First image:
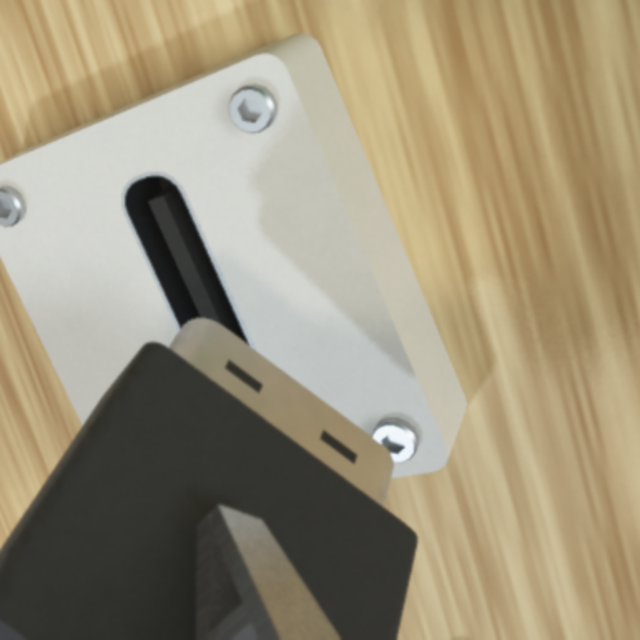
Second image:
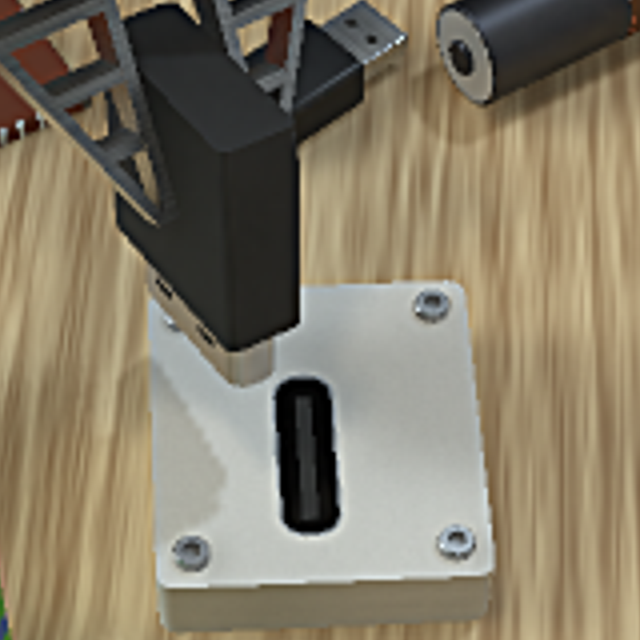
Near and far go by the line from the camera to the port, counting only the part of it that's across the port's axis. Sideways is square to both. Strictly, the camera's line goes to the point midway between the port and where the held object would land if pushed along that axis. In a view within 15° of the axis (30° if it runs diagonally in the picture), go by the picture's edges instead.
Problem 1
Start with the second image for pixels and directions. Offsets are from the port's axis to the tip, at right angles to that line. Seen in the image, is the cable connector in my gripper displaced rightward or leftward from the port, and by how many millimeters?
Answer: Leftward, 14.5 mm
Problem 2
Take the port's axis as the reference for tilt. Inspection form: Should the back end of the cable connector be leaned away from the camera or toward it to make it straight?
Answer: The back end should be leaned 8° toward the camera.
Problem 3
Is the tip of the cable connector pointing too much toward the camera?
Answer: Yes
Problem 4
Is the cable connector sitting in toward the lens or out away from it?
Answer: out
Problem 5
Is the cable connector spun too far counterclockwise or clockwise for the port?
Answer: Counterclockwise
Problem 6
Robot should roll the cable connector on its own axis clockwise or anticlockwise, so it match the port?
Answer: clockwise
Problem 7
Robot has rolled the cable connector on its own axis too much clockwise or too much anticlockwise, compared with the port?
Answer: anticlockwise
